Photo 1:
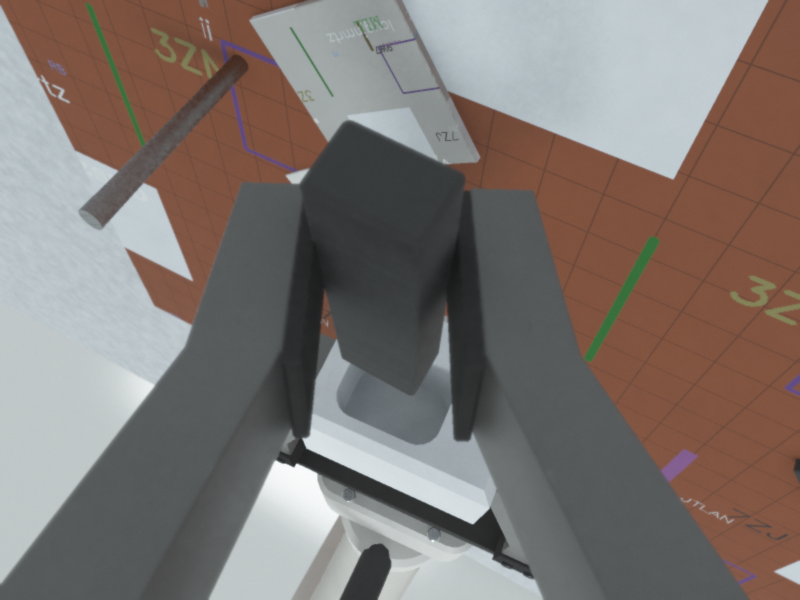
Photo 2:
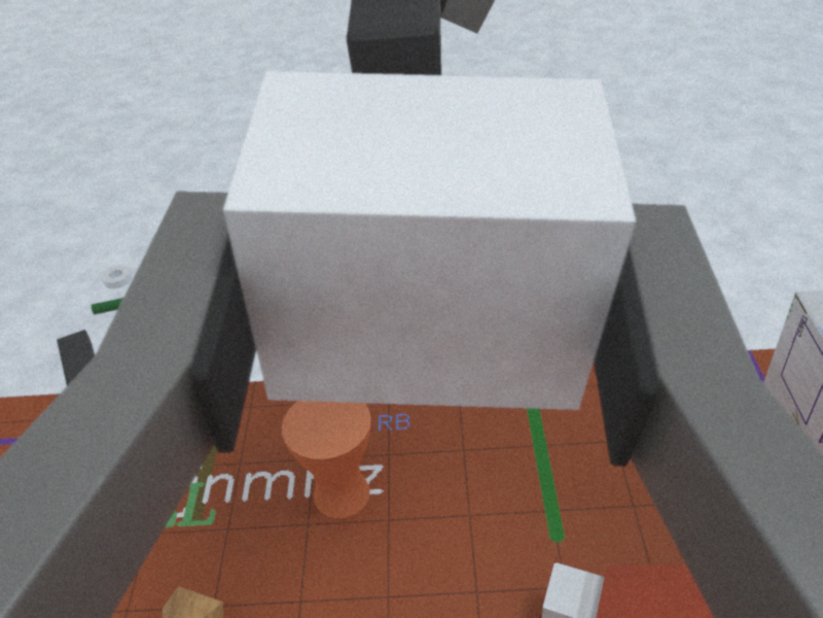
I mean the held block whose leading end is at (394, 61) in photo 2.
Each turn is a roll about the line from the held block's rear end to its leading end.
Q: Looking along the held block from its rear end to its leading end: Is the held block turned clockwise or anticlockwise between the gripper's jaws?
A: clockwise
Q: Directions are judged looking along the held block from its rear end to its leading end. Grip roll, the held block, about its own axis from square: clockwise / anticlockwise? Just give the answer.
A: clockwise
